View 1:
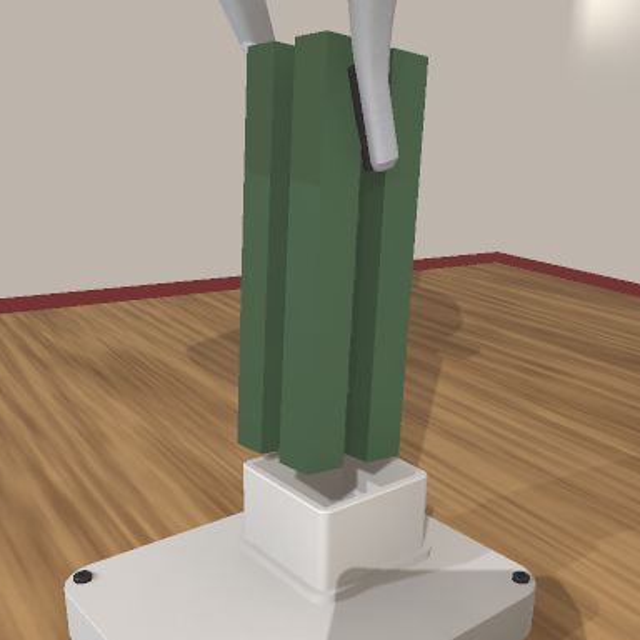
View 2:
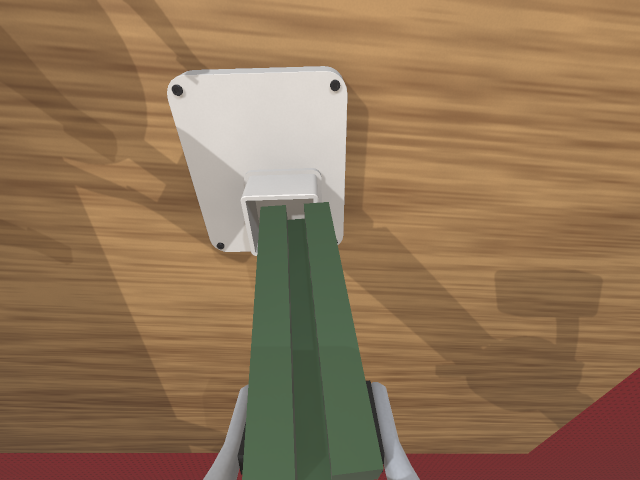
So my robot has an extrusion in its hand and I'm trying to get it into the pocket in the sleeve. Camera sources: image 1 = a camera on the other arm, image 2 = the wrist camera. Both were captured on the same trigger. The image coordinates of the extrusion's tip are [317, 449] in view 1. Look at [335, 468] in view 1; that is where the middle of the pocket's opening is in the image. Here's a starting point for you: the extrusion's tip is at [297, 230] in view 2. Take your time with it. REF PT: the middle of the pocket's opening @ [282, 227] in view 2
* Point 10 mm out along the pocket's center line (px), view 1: [335, 431]
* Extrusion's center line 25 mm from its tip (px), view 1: [322, 355]
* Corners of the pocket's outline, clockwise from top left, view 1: [251, 463], [343, 435], [419, 473], [325, 507]
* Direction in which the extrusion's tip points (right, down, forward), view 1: [-0.06, 0.97, 0.23]
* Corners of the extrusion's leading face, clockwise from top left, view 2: [260, 206], [328, 201], [328, 249], [269, 254]
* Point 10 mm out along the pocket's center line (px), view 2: [281, 240]
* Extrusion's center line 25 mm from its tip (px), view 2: [299, 269]
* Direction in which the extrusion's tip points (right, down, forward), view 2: [-0.10, -0.68, 0.73]
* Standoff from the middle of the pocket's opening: 3 mm
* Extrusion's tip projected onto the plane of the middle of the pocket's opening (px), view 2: [297, 226]
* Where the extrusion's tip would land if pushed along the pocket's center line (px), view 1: [317, 459]

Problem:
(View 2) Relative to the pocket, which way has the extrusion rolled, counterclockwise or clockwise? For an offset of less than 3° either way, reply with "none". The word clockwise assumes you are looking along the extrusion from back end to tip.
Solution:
none

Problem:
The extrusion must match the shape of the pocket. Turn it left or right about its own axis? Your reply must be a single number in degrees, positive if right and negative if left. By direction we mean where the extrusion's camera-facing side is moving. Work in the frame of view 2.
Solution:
0

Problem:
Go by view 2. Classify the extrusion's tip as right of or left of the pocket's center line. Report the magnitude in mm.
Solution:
7 mm right

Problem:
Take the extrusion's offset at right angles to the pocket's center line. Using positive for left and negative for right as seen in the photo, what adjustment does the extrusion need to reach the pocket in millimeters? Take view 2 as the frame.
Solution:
+7 mm

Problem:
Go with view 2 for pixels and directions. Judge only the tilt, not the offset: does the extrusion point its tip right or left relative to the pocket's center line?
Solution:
Left

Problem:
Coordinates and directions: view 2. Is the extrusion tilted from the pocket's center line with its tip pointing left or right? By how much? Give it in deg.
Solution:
5° left

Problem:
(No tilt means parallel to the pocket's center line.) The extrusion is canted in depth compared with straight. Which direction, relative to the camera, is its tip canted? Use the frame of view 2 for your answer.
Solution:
Toward the camera

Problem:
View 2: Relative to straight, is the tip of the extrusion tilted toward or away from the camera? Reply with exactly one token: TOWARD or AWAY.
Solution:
TOWARD

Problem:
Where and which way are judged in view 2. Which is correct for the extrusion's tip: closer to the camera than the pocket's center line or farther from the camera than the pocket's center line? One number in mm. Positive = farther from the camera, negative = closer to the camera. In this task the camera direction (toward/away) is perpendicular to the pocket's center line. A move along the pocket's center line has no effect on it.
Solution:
-1

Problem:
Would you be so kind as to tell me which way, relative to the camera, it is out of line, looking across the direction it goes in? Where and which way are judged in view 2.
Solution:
Toward the camera

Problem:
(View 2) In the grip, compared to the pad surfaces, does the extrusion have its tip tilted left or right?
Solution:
Left

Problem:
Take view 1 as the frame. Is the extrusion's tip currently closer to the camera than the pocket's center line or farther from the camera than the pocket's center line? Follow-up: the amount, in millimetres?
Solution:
5 mm farther

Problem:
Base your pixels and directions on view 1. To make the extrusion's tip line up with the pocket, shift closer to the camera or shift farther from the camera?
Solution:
Closer

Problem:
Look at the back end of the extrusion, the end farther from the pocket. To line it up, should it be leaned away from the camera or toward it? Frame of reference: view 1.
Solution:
Toward it
